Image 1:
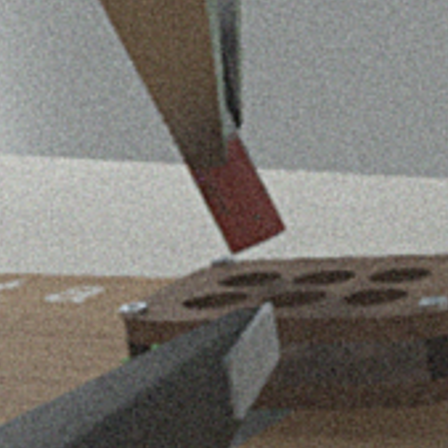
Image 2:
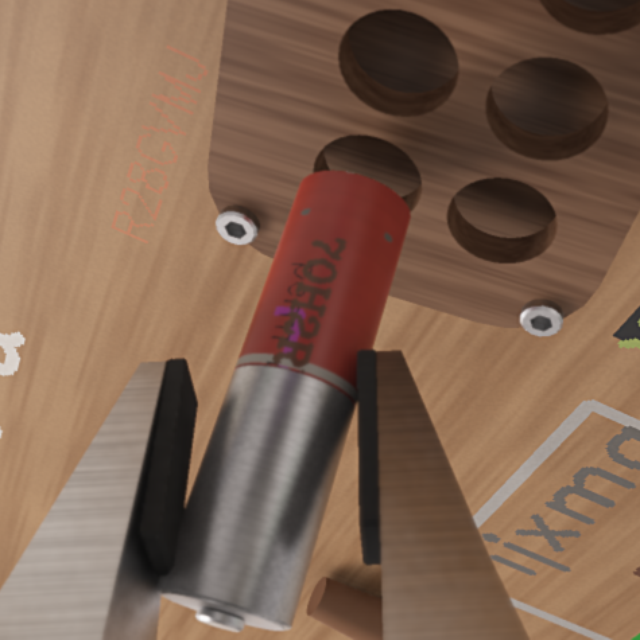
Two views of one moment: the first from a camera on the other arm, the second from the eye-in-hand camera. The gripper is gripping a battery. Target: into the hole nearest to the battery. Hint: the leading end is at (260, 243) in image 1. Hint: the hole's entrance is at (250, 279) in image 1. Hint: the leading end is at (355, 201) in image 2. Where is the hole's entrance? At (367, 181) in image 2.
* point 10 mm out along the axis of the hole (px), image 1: (244, 238)
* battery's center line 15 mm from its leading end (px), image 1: (230, 185)
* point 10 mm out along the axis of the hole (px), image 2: (350, 228)
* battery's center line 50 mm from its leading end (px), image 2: (222, 612)
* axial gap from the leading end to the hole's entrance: 8.7 mm
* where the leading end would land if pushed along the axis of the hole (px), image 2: (370, 160)
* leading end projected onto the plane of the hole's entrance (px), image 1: (264, 278)
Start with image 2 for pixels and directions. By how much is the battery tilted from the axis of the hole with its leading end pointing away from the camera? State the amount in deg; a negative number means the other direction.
-21
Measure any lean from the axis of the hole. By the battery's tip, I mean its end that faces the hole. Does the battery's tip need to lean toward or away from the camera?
It needs to lean away from the camera.
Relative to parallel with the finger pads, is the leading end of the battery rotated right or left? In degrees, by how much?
right, 17°
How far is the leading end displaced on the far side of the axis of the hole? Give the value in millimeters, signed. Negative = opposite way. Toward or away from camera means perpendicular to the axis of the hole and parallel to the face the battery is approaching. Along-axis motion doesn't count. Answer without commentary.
-3.5
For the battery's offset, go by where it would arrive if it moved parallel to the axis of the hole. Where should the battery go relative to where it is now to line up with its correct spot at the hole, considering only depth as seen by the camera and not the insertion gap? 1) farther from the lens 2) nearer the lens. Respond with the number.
1
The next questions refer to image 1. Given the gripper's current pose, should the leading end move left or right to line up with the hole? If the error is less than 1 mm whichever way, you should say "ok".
left
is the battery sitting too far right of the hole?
yes
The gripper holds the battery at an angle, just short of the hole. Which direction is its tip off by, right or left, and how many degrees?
Right, 19 degrees
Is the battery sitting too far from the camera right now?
No
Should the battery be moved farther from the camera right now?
Yes
